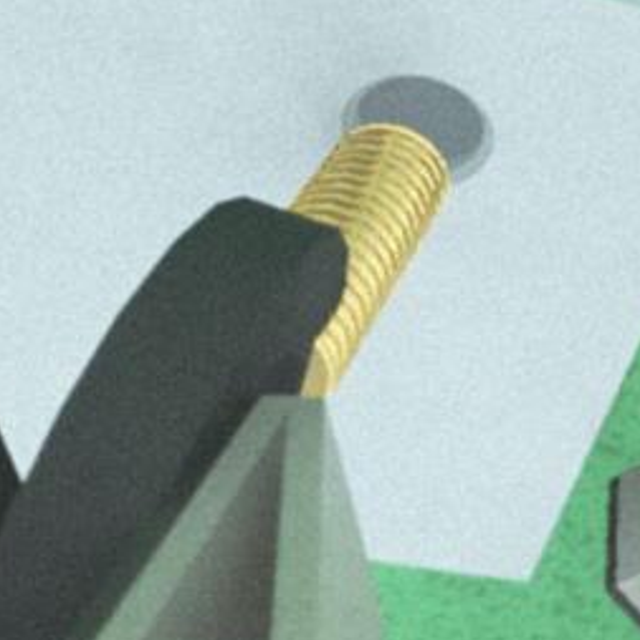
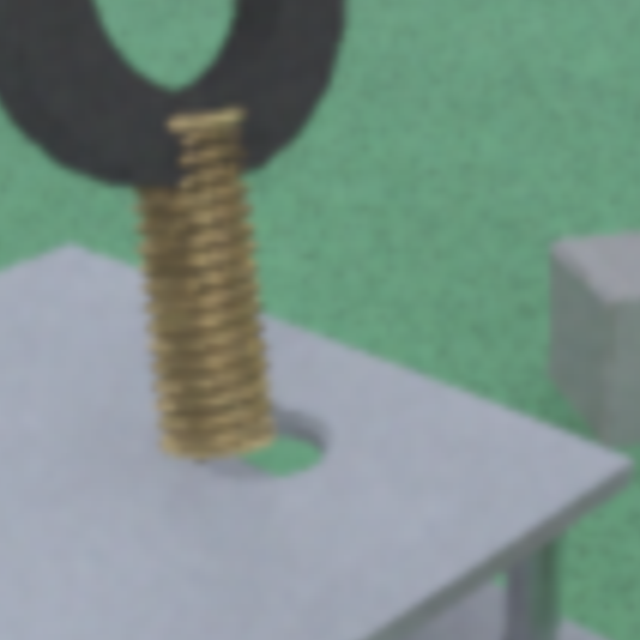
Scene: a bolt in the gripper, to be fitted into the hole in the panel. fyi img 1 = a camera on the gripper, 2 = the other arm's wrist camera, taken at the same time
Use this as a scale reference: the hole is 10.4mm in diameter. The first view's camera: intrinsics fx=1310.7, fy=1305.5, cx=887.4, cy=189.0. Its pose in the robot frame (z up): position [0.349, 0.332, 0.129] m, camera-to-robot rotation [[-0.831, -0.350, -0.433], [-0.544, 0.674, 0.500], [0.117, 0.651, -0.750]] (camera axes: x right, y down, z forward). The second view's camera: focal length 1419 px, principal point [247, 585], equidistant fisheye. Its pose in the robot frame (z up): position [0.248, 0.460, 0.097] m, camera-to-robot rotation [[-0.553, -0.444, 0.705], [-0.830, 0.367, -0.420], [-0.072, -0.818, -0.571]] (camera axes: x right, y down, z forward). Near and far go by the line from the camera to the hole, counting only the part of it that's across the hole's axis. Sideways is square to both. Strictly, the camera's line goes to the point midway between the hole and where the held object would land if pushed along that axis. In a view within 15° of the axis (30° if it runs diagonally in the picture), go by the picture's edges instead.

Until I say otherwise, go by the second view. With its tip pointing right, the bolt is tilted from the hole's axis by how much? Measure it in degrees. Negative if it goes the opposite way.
+1

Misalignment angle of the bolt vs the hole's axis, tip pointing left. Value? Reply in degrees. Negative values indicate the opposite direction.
-1

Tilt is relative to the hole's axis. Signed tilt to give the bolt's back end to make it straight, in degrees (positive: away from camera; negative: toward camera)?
-13°

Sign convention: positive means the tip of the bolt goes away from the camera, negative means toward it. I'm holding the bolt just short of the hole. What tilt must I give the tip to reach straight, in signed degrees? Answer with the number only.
13
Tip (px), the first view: [392, 172]
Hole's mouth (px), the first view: [418, 133]
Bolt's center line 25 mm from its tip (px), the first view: [270, 350]
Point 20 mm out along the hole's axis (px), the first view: [376, 304]
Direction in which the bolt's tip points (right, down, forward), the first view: [0.00, -0.49, 0.87]
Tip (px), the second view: [217, 443]
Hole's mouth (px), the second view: [262, 442]
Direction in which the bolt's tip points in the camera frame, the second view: [0.10, 0.92, 0.37]
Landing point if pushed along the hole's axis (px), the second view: [219, 455]
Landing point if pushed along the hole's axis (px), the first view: [395, 163]

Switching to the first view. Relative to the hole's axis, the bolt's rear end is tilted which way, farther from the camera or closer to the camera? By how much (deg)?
Closer, 8 degrees

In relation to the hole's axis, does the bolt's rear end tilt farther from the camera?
No
